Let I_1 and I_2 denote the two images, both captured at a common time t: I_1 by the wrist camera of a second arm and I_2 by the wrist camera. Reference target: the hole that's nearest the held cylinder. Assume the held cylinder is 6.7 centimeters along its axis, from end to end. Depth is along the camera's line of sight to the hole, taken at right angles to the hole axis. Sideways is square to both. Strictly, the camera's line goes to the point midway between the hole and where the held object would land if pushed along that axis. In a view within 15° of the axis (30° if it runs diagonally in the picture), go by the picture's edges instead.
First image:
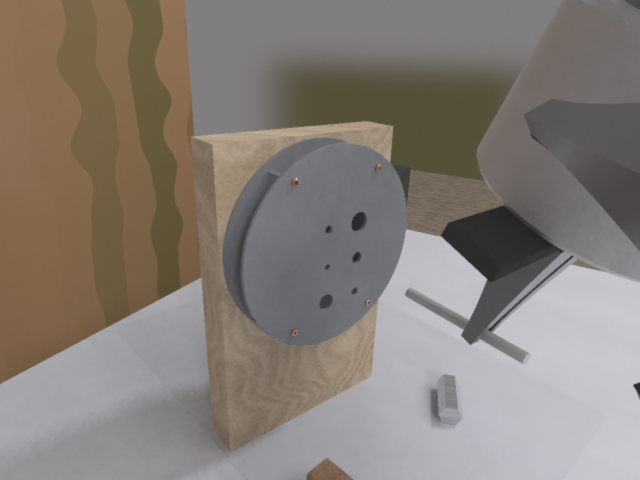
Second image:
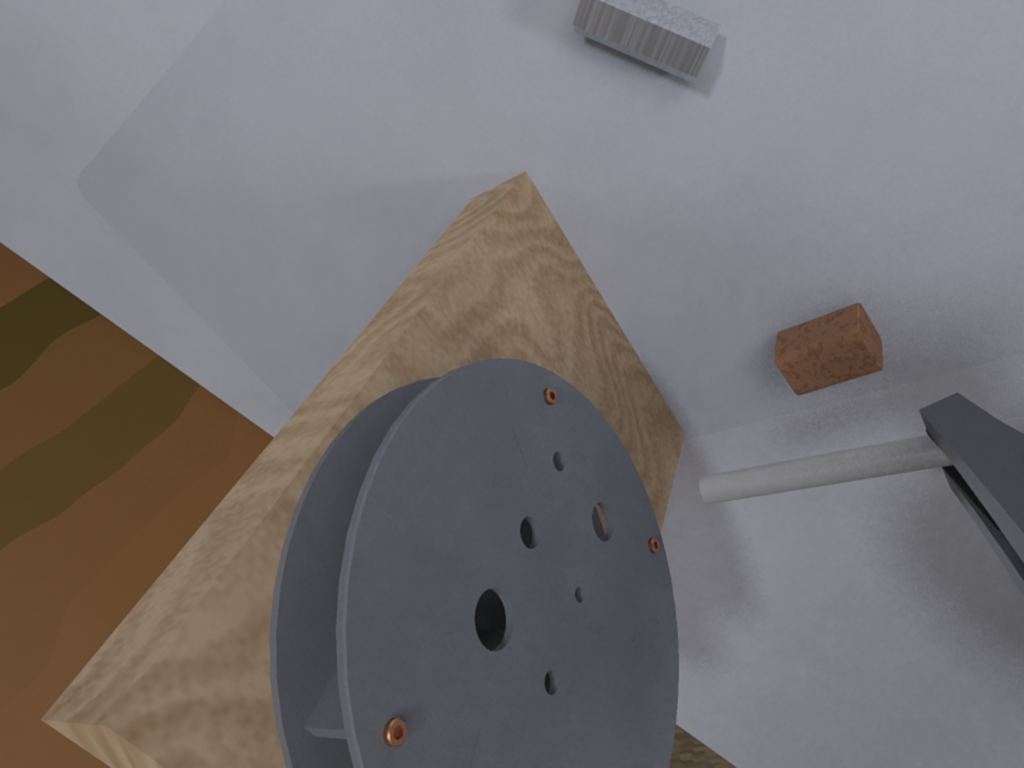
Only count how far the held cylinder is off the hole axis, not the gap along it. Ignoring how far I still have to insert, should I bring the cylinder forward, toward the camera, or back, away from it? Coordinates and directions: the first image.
I should bring it forward.

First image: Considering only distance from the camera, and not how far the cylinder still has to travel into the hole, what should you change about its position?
Move it closer to the camera

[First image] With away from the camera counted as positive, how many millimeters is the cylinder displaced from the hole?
2.5 mm

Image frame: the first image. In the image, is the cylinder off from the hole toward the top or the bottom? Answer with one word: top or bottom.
bottom

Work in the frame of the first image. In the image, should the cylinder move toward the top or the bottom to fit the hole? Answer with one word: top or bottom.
top

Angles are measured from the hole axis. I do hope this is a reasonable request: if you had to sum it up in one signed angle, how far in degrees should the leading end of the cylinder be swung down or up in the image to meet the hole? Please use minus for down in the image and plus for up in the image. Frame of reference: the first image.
-2°
